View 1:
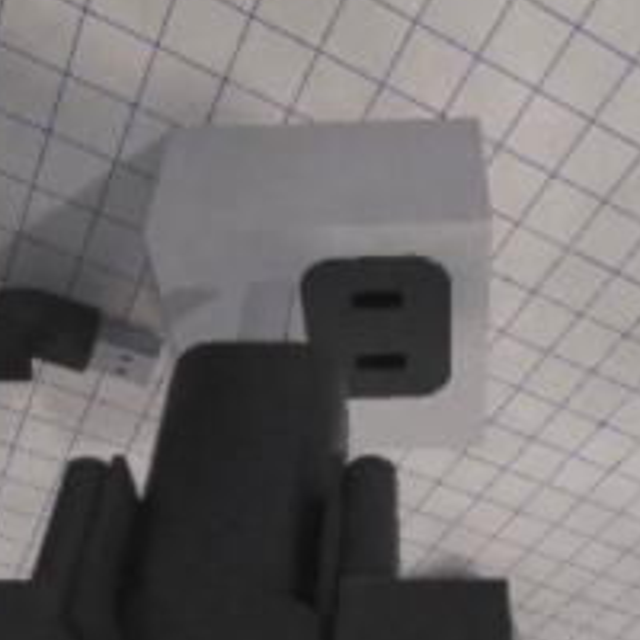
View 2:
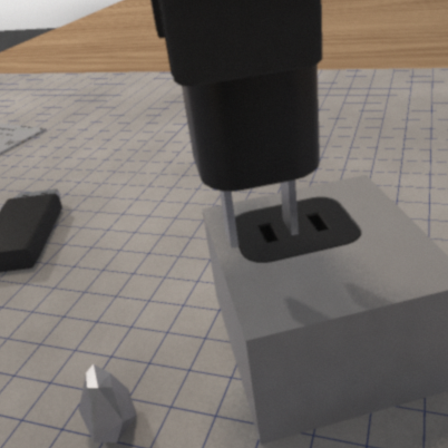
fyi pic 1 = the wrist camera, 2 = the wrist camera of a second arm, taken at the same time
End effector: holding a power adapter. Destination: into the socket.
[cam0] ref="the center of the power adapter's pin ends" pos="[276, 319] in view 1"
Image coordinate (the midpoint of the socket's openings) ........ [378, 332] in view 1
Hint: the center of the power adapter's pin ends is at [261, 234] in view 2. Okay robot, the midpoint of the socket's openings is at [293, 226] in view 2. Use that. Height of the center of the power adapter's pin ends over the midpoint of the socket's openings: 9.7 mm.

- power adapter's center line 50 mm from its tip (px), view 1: [235, 597]
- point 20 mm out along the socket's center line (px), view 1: [378, 419]
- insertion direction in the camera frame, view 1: [-0.02, -0.76, 0.65]
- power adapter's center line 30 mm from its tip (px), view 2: [248, 98]
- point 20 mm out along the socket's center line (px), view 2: [288, 153]
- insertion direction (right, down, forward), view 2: [0.10, 0.86, 0.50]
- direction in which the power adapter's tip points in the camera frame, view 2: [0.09, 0.85, 0.52]
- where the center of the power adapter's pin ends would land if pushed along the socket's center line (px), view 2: [265, 271]
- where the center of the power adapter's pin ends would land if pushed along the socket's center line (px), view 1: [281, 279]
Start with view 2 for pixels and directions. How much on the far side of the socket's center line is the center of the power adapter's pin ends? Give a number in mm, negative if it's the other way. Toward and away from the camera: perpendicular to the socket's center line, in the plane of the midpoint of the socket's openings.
-16.6
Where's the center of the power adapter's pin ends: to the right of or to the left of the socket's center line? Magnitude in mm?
left, 7.4 mm
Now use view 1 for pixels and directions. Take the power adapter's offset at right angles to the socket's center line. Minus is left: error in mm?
-15.7 mm
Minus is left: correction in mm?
15.7 mm
